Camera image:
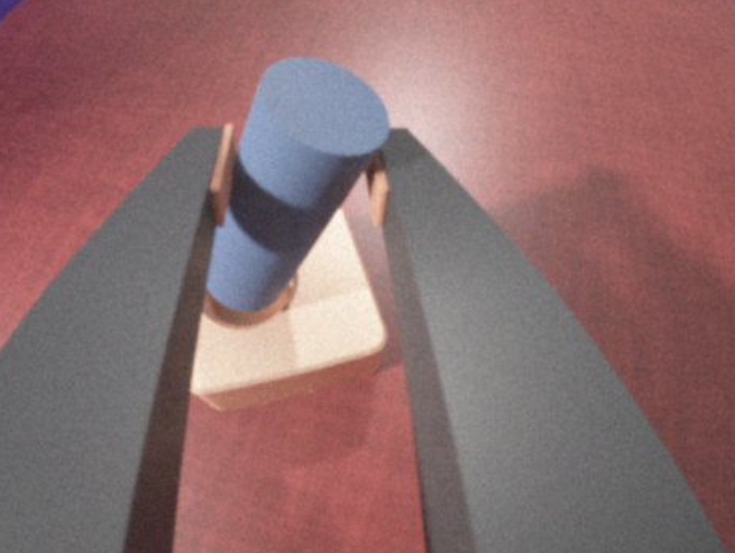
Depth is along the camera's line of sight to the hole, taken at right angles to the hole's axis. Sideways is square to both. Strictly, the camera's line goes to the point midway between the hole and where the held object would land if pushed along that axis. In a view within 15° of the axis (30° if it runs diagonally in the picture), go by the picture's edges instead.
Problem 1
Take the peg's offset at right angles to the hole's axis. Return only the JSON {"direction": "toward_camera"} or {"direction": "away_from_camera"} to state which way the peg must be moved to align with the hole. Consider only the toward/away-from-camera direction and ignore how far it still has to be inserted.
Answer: {"direction": "away_from_camera"}

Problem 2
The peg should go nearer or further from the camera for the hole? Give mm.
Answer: Further, 1.1 mm.

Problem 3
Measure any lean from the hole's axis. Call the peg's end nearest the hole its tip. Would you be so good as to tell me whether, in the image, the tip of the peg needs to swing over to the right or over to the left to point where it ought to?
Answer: It needs to swing 21° over to the right.

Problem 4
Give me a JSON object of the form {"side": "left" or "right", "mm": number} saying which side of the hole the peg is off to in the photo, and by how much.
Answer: {"side": "right", "mm": 0.9}

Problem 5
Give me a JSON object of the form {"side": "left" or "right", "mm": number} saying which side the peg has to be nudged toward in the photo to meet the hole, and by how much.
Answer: {"side": "left", "mm": 0.9}

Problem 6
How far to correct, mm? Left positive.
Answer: 0.9 mm
